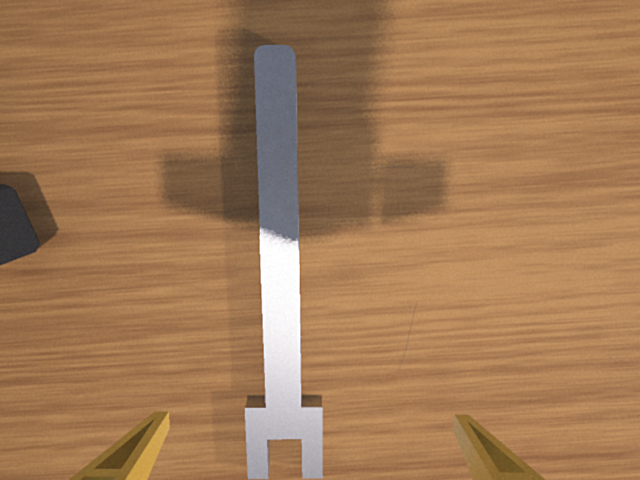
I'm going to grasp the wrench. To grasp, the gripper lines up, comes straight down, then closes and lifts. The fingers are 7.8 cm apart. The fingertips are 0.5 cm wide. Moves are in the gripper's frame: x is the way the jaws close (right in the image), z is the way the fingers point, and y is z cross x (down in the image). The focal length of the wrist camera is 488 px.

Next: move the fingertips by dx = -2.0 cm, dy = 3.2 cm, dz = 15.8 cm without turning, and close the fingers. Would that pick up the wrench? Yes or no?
Yes

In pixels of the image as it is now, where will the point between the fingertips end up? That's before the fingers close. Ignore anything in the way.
[280, 318]

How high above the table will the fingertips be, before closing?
0.8 cm
